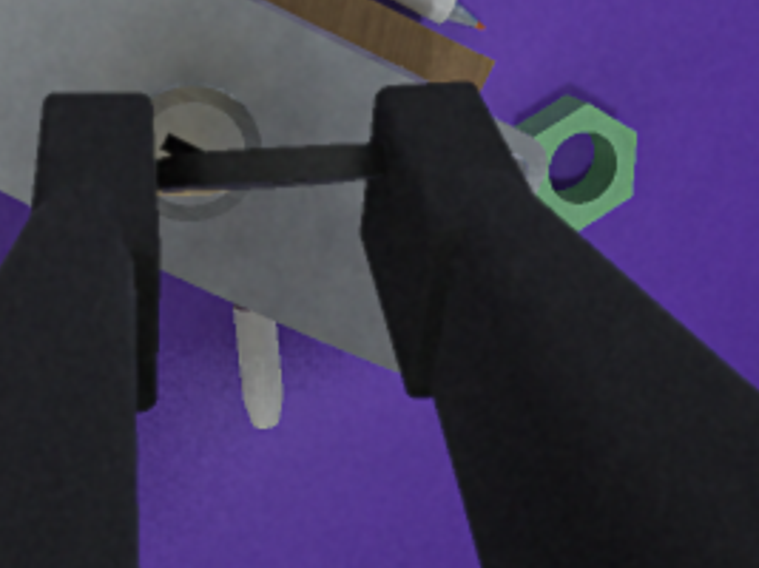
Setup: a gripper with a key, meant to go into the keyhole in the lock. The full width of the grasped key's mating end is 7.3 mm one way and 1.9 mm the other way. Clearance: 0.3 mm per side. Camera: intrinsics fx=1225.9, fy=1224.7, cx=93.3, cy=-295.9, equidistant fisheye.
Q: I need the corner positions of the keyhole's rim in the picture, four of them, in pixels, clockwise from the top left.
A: (168, 132), (224, 159), (215, 176), (159, 149)
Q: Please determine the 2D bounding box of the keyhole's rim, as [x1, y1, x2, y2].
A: [159, 132, 224, 176]
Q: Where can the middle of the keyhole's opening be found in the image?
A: (191, 154)
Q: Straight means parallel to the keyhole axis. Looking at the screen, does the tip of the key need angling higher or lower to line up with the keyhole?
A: Higher
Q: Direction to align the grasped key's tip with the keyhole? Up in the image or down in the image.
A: up
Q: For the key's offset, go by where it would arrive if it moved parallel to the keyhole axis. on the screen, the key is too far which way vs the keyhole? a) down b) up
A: a
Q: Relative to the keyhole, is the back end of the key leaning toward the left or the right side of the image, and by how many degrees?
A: Toward the right side, 8 degrees
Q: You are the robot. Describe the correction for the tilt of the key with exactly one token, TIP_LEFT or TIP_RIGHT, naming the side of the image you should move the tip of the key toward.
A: TIP_RIGHT
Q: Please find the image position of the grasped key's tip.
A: (176, 188)
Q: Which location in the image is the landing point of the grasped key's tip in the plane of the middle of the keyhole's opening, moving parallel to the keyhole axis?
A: (174, 184)
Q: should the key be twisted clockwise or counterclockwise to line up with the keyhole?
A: clockwise
